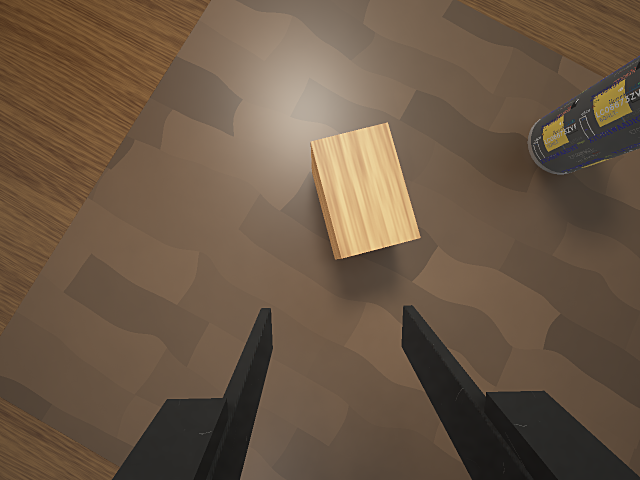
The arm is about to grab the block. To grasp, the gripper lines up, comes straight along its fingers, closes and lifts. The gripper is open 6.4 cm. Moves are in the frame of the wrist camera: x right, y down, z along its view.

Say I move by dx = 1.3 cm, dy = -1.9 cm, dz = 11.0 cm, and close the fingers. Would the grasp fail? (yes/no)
yes

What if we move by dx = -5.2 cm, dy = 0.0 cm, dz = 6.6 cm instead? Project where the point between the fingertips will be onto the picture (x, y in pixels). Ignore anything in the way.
(259, 300)

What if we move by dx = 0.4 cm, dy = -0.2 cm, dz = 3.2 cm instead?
(340, 308)

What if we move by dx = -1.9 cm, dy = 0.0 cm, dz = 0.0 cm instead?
(298, 327)

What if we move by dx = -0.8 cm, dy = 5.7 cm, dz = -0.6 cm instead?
(321, 451)

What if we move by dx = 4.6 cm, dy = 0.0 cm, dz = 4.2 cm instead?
(405, 308)

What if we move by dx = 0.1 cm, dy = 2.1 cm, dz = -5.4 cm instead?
(351, 446)

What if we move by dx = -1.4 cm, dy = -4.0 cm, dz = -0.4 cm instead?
(307, 246)

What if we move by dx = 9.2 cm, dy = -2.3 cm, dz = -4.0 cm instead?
(599, 295)
